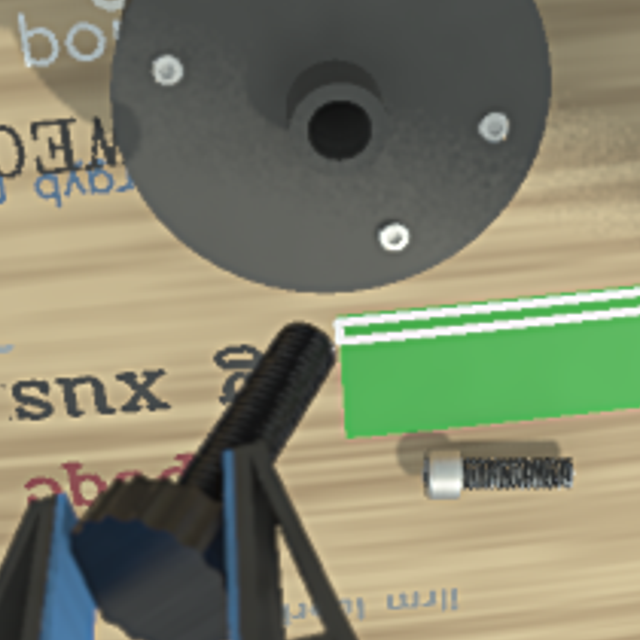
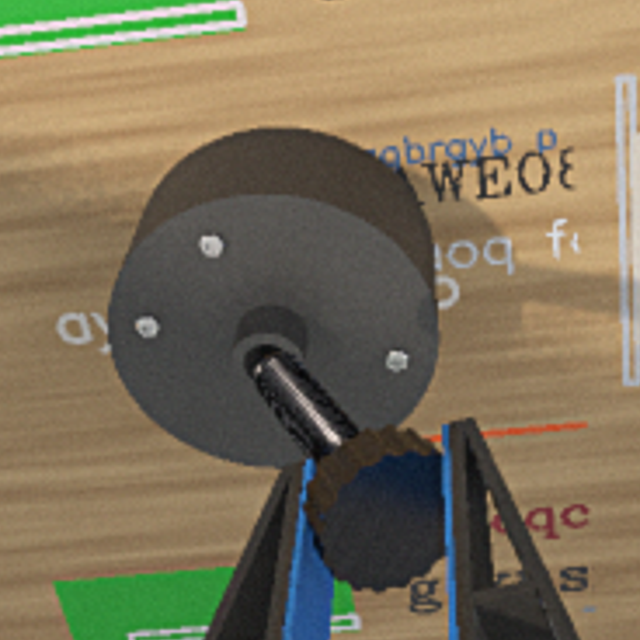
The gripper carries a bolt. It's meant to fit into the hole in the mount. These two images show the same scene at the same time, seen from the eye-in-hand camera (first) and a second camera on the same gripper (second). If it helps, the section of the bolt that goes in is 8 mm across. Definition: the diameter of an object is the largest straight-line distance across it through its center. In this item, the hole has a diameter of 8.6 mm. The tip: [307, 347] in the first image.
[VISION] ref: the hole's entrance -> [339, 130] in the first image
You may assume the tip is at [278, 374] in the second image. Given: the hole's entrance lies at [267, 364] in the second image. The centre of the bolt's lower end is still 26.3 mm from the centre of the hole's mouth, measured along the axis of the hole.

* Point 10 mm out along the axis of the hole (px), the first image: [346, 160]
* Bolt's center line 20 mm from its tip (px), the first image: [238, 452]
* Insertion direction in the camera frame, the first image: [0.03, -0.42, 0.91]
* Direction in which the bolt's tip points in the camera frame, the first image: [0.44, -0.51, 0.74]
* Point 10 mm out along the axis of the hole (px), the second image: [261, 399]
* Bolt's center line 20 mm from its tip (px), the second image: [328, 437]
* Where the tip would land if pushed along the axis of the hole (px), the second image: [292, 281]
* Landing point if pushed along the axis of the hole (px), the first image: [295, 248]
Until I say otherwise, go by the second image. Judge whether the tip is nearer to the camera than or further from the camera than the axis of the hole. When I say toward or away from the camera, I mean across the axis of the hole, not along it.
Nearer
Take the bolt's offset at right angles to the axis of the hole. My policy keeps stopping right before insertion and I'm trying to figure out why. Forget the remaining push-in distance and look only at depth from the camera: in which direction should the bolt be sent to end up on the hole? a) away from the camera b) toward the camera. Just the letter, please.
a
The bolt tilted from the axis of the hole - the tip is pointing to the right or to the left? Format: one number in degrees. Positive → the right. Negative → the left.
-23
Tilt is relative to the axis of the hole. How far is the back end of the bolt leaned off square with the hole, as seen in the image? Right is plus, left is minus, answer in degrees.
23°
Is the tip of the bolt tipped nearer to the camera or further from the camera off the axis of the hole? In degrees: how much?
Further, 14 degrees
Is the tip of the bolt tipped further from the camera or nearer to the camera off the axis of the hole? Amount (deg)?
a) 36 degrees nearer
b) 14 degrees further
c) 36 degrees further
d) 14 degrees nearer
b
